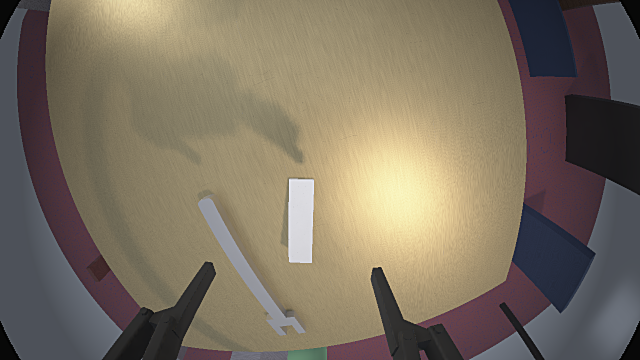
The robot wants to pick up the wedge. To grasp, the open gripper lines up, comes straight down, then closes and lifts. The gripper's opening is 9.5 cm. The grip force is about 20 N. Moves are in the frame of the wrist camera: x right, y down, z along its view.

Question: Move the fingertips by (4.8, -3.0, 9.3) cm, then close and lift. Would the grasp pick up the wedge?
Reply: No.
